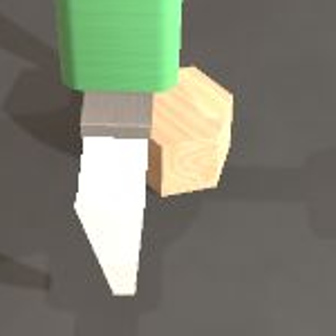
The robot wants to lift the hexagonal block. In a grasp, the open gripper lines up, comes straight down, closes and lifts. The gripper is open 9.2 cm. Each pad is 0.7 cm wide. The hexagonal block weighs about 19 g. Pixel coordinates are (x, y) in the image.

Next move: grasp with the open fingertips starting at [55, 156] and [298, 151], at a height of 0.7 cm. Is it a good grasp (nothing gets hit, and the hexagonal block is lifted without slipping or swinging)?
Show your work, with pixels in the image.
Way in: clear.
The fingers overlap it by 2.2 cm from their tips.
Width at the pads: 3.8 cm
Once gripped, the pads press on it about 10° from head-on.
Weight: about 19 g
Center of mass: [177, 130], 0.6 cm horizontally from the middle of where it's gripped
The pads can hold that.
Answer: Yes.
